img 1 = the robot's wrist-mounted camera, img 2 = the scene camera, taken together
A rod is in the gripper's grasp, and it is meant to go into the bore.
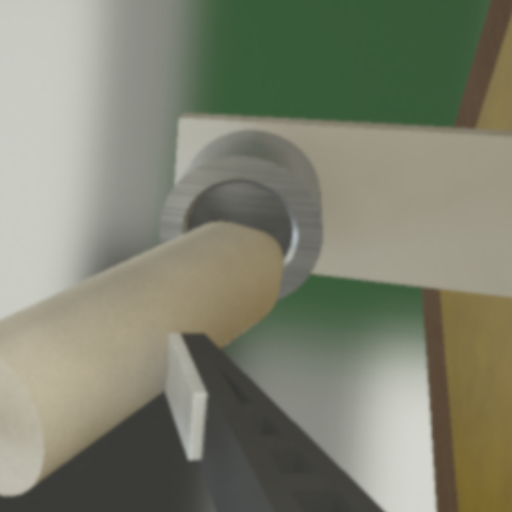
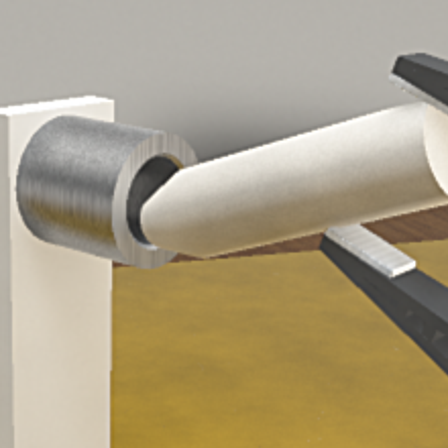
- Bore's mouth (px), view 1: [238, 233]
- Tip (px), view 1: [255, 257]
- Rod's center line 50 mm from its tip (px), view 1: [151, 318]
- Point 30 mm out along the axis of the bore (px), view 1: [227, 272]
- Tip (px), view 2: [158, 223]
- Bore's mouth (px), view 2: [158, 201]
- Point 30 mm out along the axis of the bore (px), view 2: [237, 220]
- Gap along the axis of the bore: 4 mm
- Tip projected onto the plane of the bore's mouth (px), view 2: [147, 220]
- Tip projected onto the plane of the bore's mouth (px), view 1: [256, 252]
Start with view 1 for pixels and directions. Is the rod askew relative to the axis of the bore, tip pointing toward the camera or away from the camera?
Toward
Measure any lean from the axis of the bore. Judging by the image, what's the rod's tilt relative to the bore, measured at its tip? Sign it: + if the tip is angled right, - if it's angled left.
21.4°
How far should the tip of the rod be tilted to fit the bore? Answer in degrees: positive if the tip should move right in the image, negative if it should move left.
-21.4°
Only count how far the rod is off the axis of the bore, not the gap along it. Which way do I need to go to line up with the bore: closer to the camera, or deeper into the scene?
Closer to the camera.
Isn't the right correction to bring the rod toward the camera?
Yes
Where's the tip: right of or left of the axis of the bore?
Right
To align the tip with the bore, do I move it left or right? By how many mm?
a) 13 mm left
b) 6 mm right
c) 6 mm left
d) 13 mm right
c
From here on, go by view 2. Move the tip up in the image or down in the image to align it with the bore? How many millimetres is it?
Up, 6 mm
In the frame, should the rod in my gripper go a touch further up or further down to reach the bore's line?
up
